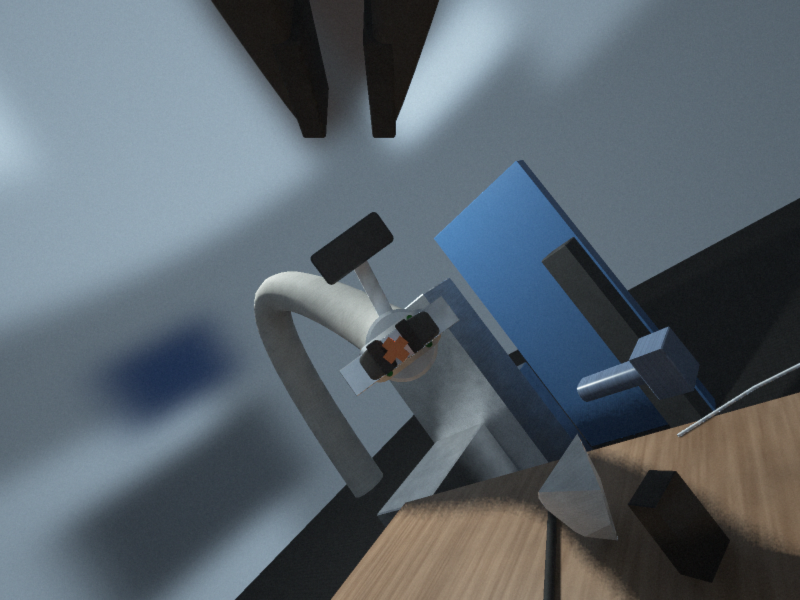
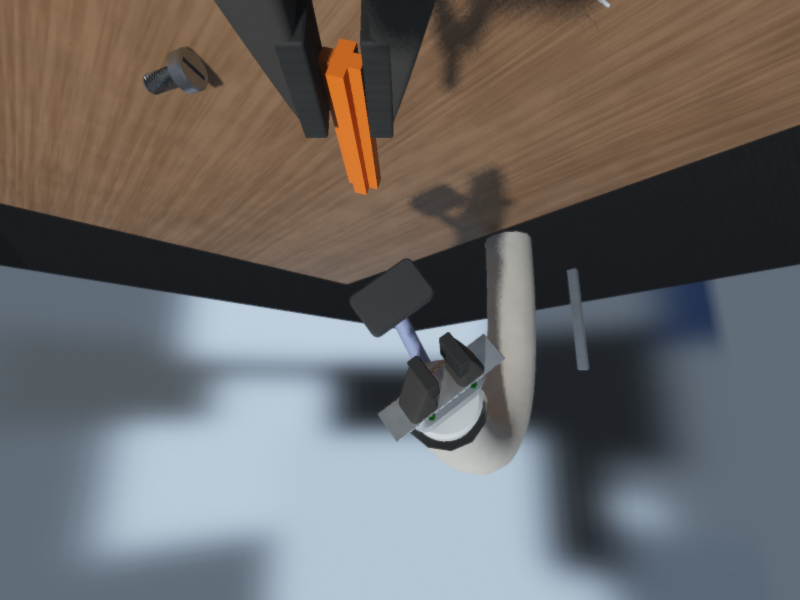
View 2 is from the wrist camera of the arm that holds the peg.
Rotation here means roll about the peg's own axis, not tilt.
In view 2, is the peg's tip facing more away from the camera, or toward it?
away

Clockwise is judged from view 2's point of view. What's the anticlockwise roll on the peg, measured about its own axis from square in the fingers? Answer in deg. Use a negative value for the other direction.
-16

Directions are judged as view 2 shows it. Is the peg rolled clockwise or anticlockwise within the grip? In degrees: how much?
16° clockwise

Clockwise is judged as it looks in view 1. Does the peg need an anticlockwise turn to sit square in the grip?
no

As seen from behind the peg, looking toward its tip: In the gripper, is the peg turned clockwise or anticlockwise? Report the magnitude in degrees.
16° clockwise
